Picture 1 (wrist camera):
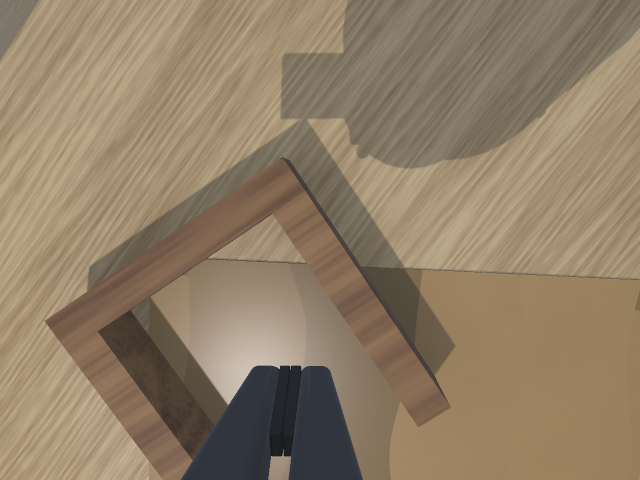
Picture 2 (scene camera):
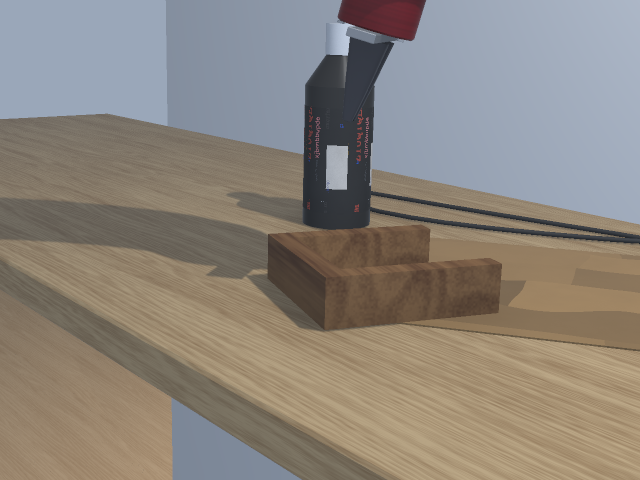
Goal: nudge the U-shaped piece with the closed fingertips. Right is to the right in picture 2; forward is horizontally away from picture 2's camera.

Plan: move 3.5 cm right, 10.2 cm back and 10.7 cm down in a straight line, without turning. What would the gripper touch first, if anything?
The U-shaped piece
